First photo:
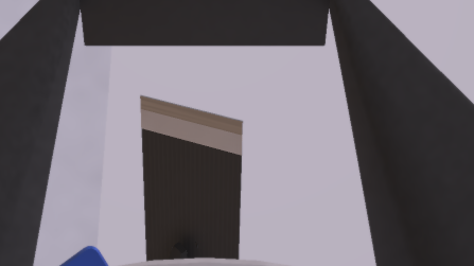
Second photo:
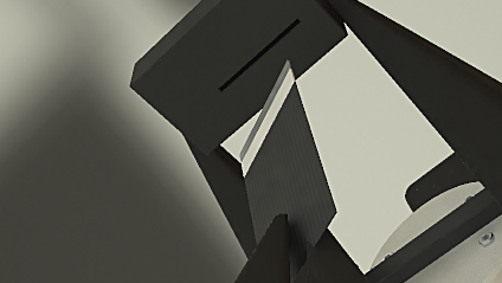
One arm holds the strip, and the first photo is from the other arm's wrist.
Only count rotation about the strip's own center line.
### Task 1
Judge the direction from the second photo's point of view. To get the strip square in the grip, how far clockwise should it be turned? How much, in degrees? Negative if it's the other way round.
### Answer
-28.6

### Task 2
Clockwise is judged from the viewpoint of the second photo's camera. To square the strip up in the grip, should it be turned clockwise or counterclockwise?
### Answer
counterclockwise

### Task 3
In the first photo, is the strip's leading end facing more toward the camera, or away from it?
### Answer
toward

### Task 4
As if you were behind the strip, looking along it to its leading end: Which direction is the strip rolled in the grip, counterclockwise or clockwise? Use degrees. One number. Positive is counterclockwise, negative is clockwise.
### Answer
-28.6
